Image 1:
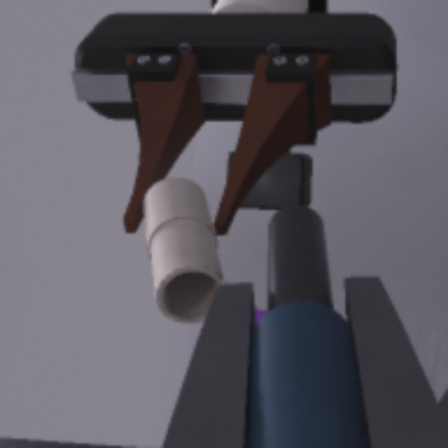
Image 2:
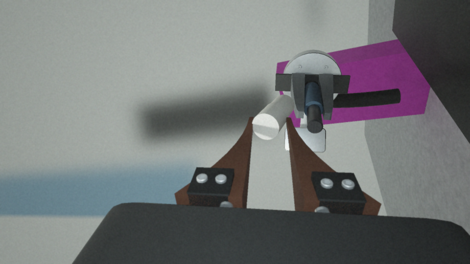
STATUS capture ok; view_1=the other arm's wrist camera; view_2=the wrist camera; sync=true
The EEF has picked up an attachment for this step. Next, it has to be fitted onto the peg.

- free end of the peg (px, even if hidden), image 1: (296, 227)
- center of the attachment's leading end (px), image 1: (191, 295)
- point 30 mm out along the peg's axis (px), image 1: (293, 171)
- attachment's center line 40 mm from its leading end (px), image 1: (178, 218)
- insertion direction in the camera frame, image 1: [0.06, 0.50, -0.86]
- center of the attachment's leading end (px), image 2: (284, 104)
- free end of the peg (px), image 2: (315, 127)
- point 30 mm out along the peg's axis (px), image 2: (316, 143)
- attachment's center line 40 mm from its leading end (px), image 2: (269, 122)
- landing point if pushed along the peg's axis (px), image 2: (284, 103)
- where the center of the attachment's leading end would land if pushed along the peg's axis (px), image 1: (191, 299)

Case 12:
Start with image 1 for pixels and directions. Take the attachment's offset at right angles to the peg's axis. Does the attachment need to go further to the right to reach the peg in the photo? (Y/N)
Y

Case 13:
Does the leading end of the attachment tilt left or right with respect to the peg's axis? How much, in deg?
right, 11 deg

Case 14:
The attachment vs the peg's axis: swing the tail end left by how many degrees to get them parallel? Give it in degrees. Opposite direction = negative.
-11

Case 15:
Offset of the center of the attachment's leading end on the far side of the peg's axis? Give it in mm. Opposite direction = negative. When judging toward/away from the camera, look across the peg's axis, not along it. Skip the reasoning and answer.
22.5

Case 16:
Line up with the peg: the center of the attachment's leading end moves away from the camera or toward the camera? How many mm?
toward, 22.5 mm
